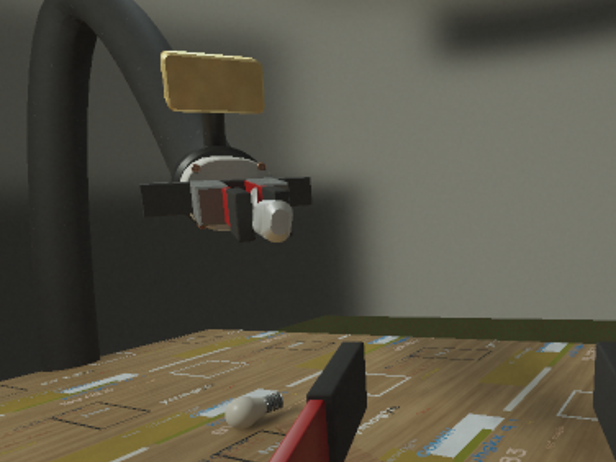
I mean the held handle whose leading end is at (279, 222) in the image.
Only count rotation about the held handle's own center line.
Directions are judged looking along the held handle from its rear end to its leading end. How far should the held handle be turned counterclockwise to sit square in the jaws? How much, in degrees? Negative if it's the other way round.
-12.9
